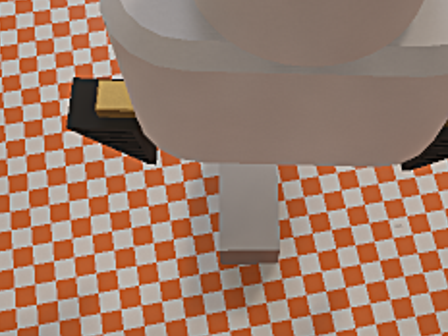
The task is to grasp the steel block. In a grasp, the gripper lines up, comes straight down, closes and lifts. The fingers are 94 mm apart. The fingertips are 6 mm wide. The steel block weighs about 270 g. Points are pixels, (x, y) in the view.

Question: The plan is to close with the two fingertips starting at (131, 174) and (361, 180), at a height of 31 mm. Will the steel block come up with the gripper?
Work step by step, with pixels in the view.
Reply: Way in: clear.
Between the pads: nothing. They close 6 mm short of it.
Answer: No.
